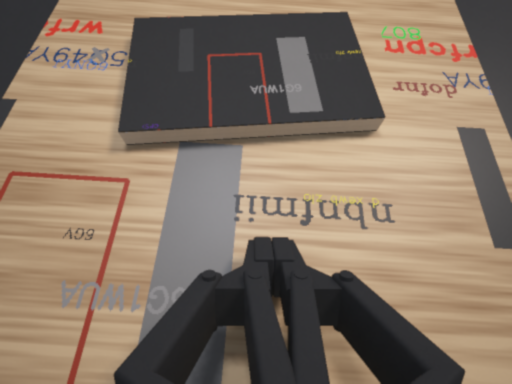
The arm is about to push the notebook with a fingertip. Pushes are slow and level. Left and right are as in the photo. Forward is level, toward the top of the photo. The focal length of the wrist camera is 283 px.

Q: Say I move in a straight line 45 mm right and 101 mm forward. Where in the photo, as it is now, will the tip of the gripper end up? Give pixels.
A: (342, 86)

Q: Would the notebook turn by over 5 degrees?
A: Yes.
